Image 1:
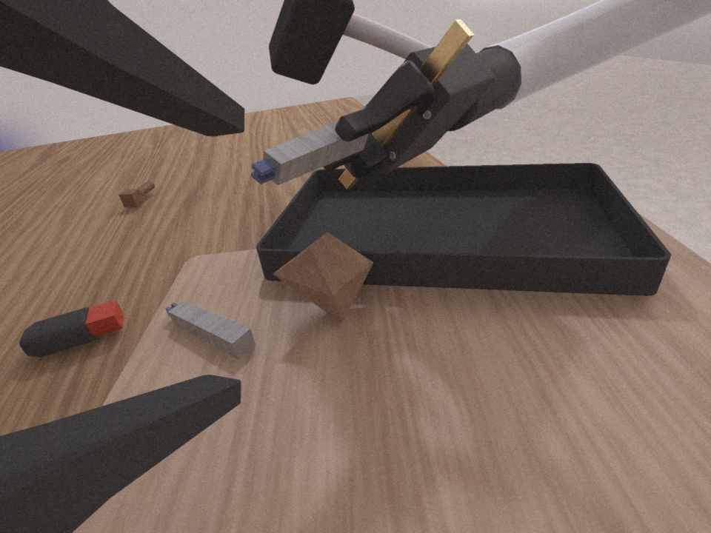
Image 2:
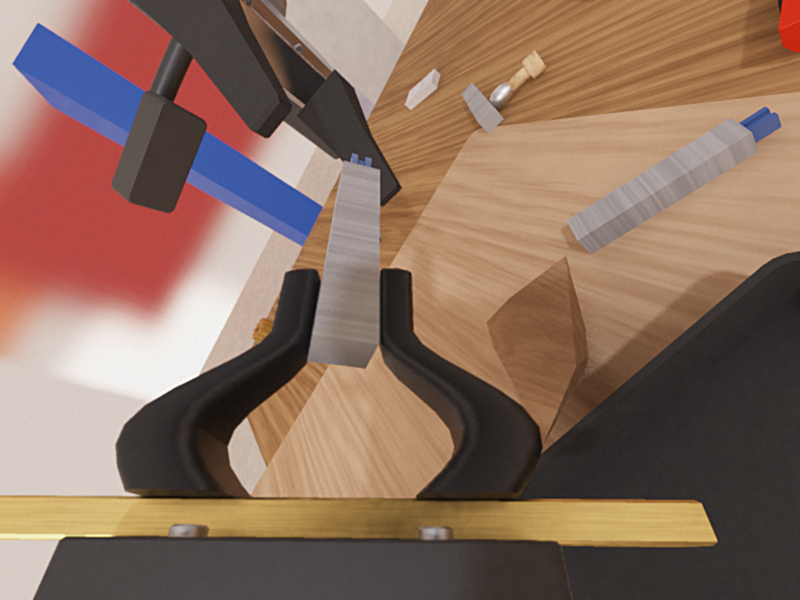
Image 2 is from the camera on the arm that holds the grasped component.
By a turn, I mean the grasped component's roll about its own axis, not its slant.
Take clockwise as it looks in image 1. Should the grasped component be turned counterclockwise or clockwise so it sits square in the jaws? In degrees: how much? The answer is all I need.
clockwise, 17°
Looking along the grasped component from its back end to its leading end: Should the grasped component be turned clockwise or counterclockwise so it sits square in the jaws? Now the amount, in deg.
counterclockwise, 17°
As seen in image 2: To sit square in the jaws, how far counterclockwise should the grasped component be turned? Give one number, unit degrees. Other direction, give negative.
17
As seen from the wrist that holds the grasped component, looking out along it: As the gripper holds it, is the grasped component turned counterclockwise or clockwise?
clockwise
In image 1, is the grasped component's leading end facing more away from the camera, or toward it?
toward
